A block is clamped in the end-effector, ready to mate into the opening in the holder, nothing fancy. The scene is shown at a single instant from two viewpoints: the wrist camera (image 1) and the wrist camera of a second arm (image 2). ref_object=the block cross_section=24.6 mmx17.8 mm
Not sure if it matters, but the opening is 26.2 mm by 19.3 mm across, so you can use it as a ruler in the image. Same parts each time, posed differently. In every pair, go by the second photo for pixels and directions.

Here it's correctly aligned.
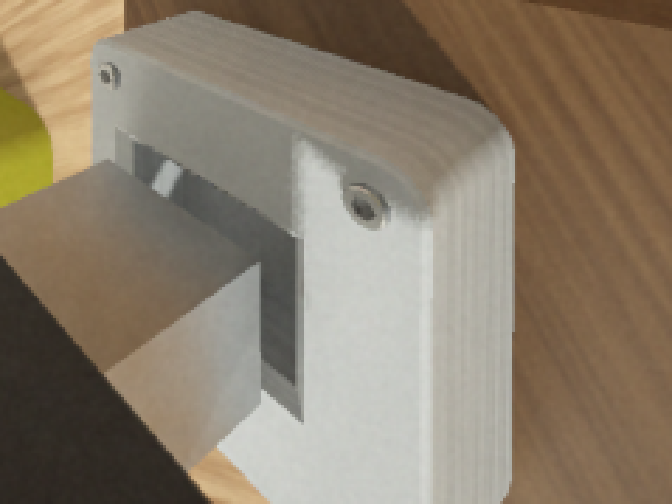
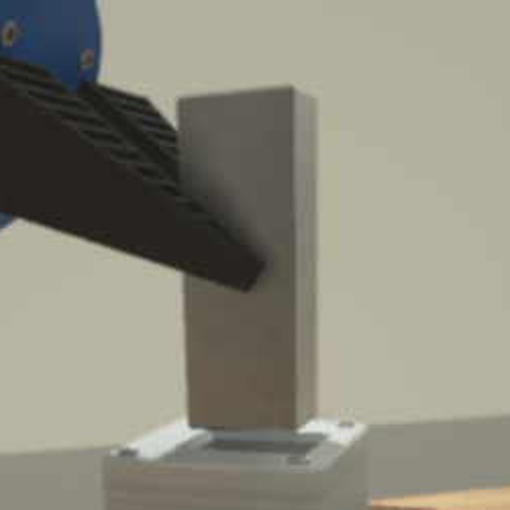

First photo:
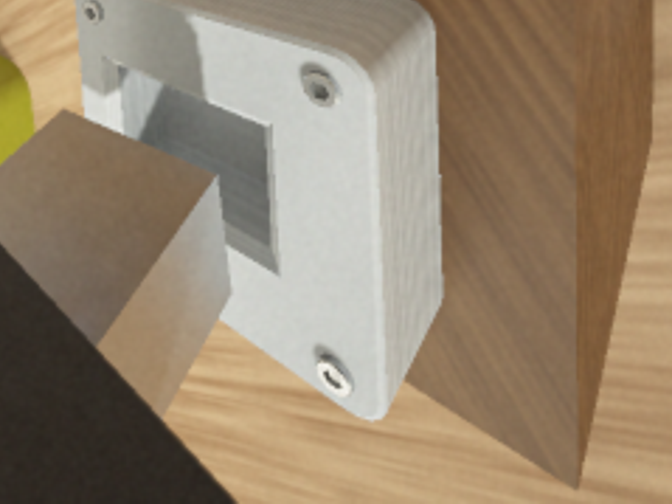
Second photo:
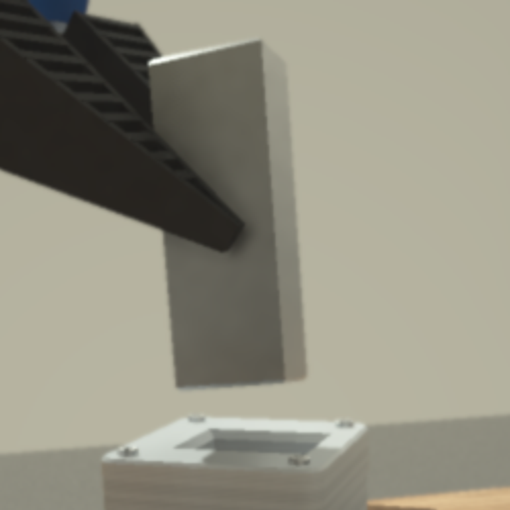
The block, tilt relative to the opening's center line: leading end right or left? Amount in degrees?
3° right
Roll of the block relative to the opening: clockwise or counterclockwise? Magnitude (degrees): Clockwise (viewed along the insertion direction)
0°
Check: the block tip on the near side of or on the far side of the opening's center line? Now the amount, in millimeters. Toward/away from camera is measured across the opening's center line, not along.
0.8 mm to the near side
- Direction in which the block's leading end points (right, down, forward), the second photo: [0.08, 0.99, 0.12]
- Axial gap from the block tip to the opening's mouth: 12.6 mm

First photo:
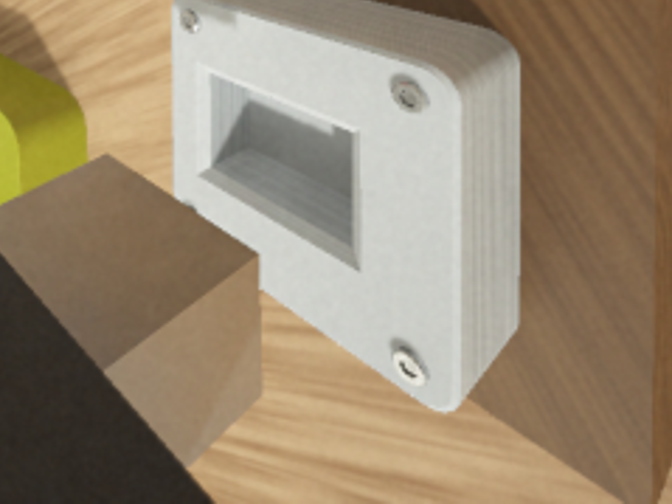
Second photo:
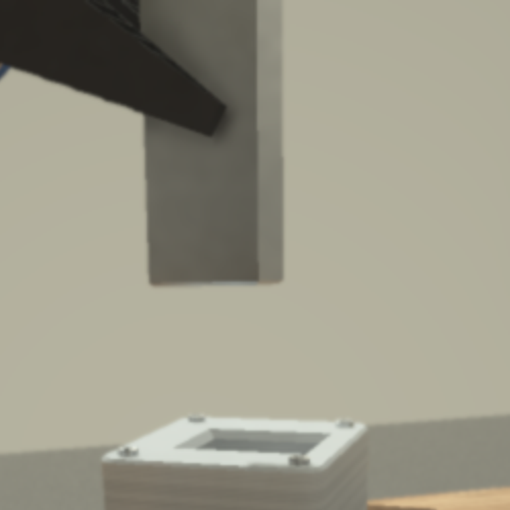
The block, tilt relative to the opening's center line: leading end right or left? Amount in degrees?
1° left
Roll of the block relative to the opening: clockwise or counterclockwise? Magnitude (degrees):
0°
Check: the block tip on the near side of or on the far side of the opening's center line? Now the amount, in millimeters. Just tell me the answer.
1.9 mm to the far side
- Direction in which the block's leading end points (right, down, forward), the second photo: [0.02, 0.98, 0.22]
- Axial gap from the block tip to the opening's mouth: 34.3 mm

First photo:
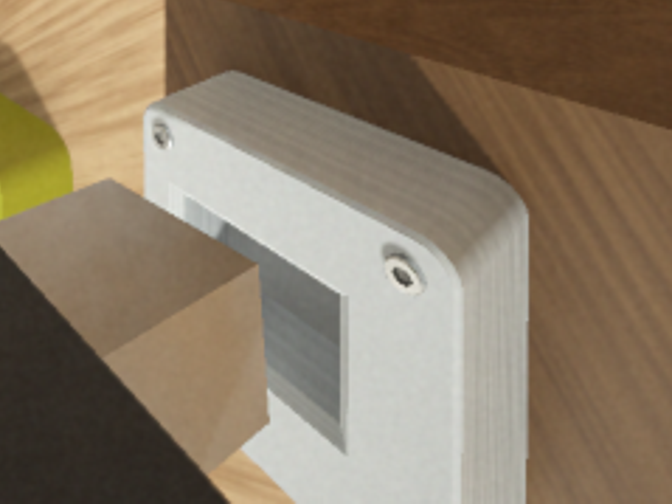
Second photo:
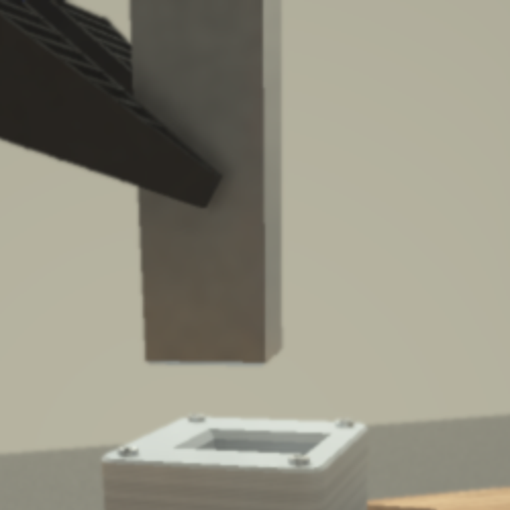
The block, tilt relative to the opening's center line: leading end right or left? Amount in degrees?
0°
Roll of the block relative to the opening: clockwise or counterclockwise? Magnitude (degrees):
6° counterclockwise
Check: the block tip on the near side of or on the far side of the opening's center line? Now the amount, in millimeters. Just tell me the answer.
12.7 mm to the near side
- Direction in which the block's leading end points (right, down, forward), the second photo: [0.03, 0.96, 0.29]
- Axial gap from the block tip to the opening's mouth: 20.1 mm
